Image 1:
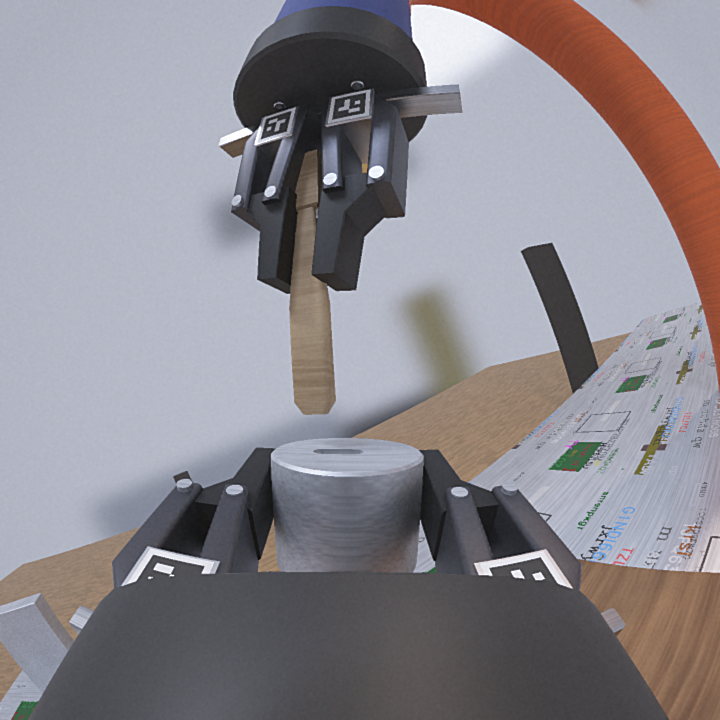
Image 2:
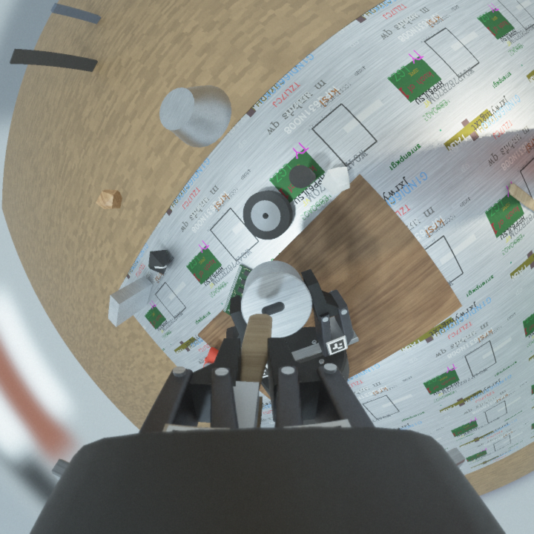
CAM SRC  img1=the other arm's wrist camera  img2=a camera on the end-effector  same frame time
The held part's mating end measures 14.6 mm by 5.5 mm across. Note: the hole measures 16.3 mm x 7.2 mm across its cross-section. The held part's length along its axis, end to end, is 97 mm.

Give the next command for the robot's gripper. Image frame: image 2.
Swing the held part's back end 4 deg to the right, pivoting on its leading end. Turn it 21 deg anticlockwise, as seen from its back end. Move the held part 8 mm to the right. Then guide it straight in.
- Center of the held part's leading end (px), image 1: (315, 414)
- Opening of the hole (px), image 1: (338, 451)
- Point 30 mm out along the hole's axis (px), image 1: (339, 357)
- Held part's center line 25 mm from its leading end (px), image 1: (310, 337)
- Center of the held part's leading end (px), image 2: (261, 316)
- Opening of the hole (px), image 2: (273, 309)
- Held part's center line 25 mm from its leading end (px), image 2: (257, 336)
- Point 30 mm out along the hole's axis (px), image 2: (275, 329)
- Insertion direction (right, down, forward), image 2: [-0.02, -0.22, 0.98]
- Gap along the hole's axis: 12 mm
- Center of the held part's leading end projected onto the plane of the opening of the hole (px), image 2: (261, 309)
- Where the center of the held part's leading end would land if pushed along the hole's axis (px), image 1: (315, 449)
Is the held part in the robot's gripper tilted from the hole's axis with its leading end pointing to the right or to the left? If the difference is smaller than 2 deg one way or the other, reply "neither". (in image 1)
Right
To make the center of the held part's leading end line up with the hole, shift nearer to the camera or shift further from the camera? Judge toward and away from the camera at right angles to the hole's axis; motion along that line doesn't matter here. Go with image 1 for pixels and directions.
Nearer
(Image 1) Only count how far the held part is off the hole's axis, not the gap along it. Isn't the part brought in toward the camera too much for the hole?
No
